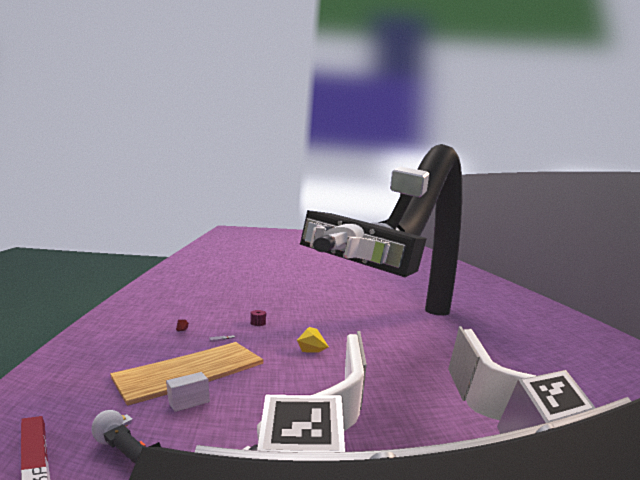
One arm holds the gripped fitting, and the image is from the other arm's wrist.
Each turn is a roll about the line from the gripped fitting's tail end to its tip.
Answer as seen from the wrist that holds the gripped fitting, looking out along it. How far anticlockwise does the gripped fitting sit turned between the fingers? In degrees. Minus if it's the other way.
-24
